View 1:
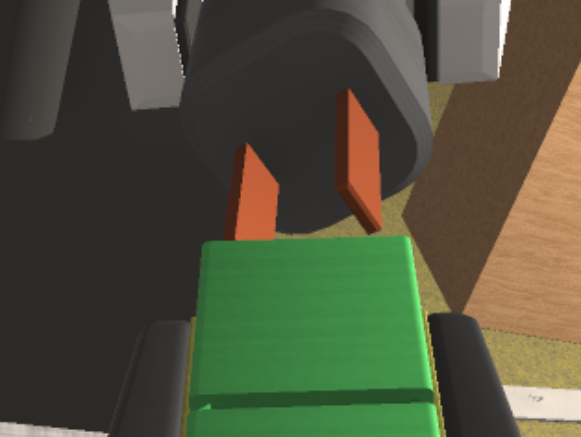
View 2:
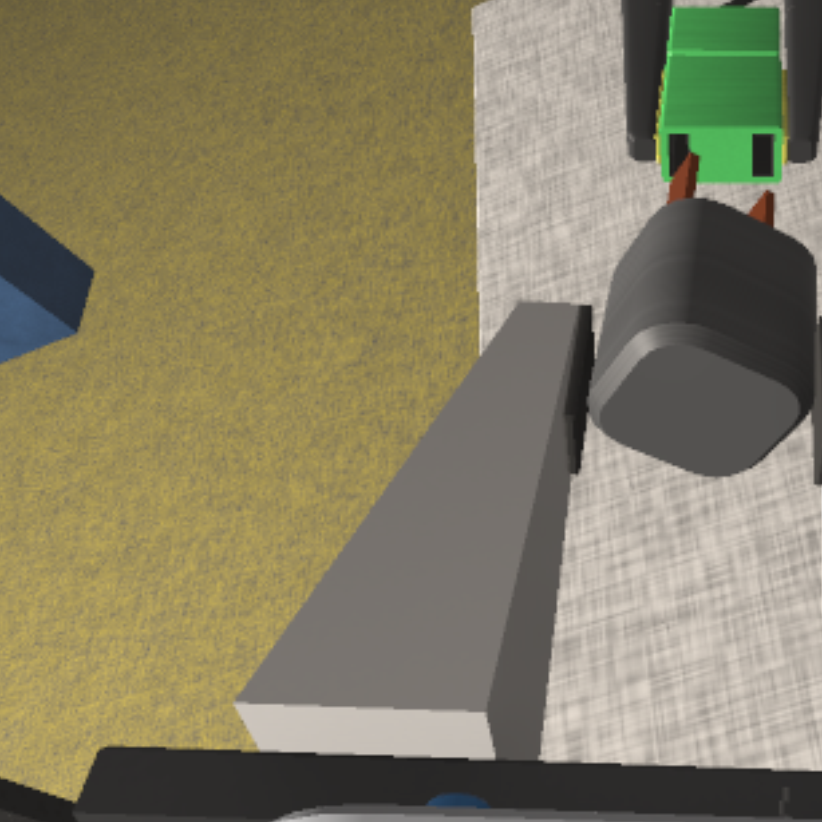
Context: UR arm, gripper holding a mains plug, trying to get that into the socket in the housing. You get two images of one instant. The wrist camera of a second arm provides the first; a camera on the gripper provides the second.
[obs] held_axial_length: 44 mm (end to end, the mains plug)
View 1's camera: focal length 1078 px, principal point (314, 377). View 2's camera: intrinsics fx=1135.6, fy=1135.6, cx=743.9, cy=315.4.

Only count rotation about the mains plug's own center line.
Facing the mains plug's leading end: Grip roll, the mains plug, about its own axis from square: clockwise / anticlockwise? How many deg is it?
27° anticlockwise
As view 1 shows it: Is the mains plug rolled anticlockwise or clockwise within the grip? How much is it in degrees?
27° anticlockwise
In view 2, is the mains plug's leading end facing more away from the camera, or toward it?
Away
